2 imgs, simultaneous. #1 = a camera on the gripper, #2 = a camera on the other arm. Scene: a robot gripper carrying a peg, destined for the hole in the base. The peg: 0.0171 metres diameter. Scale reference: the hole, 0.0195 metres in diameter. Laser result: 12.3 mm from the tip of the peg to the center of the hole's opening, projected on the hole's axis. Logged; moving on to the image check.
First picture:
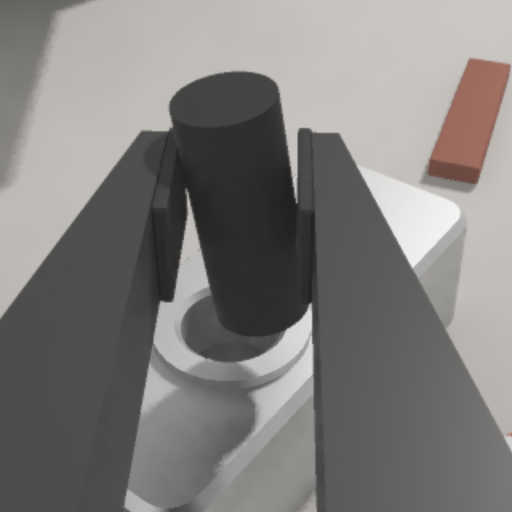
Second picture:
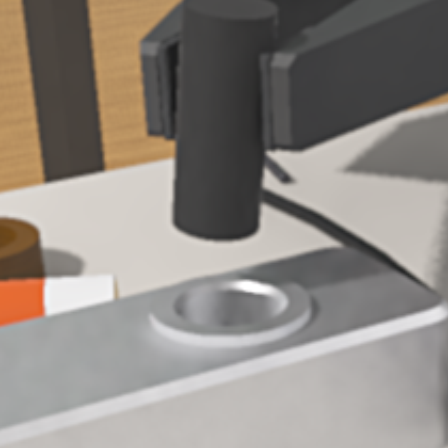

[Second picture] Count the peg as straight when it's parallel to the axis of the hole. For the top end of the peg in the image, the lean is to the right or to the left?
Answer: right
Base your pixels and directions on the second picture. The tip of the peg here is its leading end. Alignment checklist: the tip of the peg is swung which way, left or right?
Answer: left
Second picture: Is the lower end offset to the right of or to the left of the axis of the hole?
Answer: left
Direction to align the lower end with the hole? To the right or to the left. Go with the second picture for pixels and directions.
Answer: right
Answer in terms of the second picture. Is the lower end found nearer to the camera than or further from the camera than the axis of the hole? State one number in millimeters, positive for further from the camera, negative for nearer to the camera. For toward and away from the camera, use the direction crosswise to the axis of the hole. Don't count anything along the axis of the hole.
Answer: 10
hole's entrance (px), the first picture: (231,320)
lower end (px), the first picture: (262,302)
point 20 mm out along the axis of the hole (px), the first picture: (228,238)
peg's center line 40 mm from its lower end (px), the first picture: (225,107)
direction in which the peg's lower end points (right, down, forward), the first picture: [0.14, 0.84, 0.52]
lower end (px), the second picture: (215,223)
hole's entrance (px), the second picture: (230,303)
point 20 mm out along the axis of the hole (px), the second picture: (224,202)
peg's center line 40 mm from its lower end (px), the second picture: (229,14)
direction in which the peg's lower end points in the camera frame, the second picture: [-0.11, 0.82, 0.55]
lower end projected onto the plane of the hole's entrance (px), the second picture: (219,283)
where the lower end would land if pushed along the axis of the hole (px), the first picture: (263,352)
